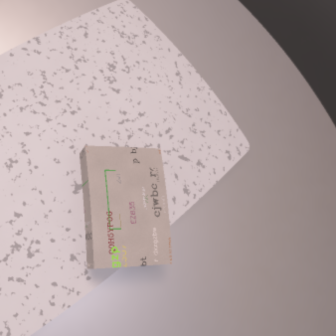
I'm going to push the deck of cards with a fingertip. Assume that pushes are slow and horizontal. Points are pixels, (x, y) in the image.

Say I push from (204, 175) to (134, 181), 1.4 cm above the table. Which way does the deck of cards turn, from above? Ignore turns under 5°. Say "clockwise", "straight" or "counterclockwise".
counterclockwise
